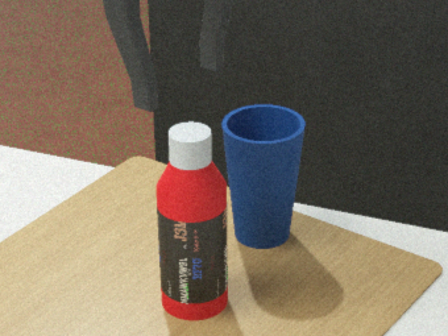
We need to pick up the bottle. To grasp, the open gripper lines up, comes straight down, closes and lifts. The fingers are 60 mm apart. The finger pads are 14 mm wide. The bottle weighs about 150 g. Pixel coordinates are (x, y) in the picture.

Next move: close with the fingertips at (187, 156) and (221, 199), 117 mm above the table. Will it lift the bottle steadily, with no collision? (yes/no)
no
